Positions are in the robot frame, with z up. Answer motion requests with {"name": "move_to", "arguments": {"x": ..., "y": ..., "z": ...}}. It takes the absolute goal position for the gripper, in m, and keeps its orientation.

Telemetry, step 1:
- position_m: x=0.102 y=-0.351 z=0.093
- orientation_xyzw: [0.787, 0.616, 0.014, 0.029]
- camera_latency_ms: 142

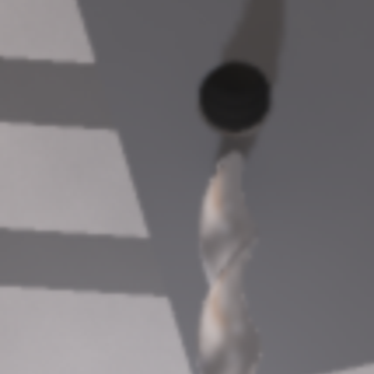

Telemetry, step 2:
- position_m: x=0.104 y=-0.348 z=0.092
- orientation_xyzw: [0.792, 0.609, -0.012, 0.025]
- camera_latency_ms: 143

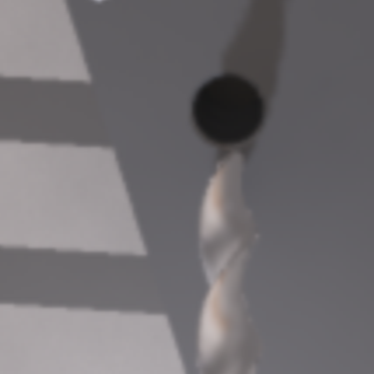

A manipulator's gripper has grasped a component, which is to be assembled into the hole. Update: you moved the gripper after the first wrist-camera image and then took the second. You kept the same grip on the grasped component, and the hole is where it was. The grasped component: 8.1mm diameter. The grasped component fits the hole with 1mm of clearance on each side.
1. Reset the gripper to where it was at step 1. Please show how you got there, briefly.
Now at x=0.104 y=-0.348 z=0.092
Move by x=-0.002 y=-0.003 z=0.001
x: 0.104 - 0.002 = 0.102
y: -0.348 - 0.003 = -0.351
z: 0.092 + 0.001 = 0.093
=> {"name": "move_to", "arguments": {"x": 0.102, "y": -0.351, "z": 0.093}}
